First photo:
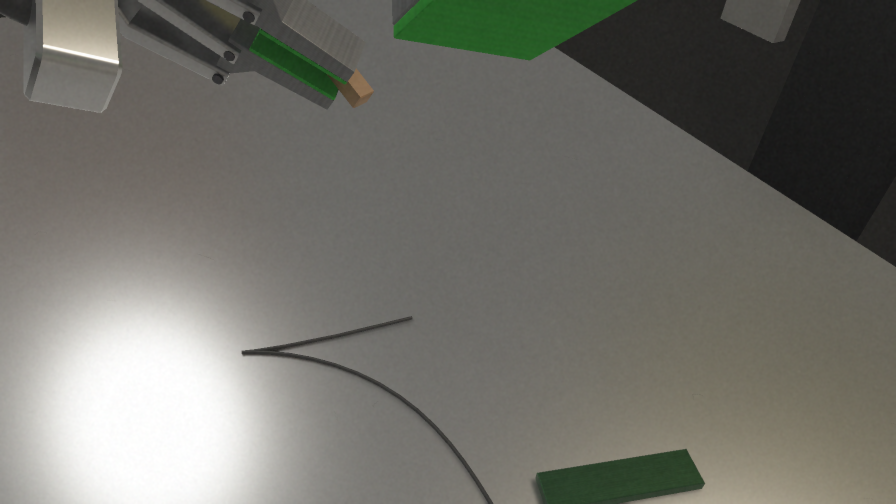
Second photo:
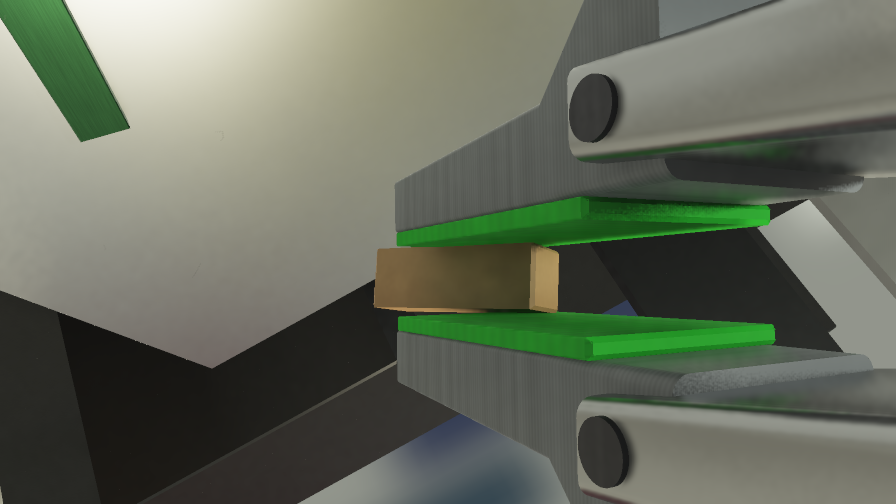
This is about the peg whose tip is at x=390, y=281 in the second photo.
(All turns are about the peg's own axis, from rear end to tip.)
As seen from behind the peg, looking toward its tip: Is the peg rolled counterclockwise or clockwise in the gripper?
clockwise
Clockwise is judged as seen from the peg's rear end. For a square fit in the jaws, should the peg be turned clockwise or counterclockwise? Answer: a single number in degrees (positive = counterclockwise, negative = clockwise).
7
